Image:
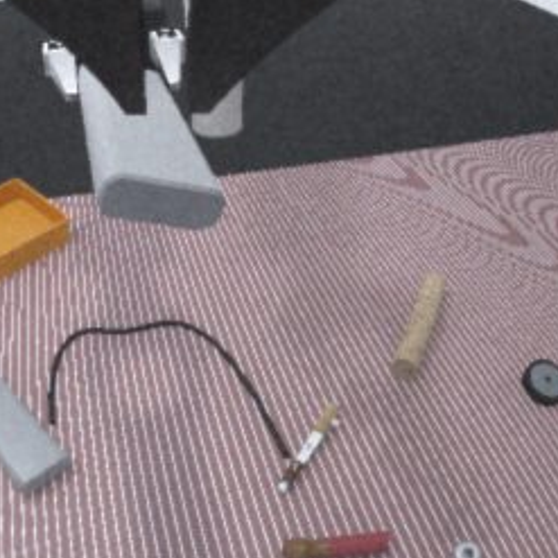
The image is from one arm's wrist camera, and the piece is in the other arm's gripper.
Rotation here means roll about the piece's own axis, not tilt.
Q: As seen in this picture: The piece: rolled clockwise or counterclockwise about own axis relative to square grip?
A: Clockwise
